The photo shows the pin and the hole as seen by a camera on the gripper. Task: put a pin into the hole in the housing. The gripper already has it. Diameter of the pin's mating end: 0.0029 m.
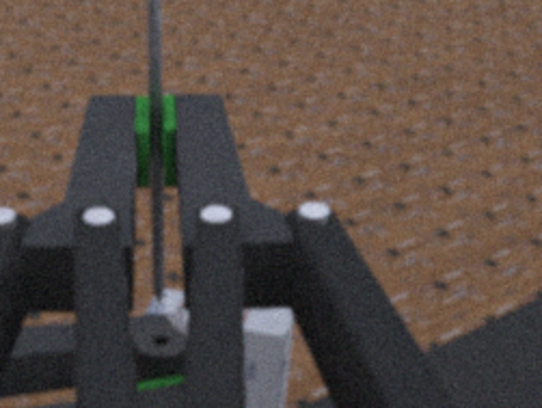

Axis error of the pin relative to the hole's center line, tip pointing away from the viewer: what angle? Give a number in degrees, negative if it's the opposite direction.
1
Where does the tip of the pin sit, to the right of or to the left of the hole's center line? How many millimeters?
1 mm left
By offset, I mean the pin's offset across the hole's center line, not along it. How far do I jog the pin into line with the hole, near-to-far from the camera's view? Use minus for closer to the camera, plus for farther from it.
-2 mm
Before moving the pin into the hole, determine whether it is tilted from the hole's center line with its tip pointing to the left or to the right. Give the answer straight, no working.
right
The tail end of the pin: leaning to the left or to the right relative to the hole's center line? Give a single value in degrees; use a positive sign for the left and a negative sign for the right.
2
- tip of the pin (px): x=158, y=303
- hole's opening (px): x=160, y=339
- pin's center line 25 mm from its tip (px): x=157, y=208
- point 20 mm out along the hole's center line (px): x=162, y=267
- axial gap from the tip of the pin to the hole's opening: 9 mm
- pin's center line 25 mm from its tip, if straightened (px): x=160, y=207
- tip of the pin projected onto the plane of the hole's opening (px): x=158, y=335
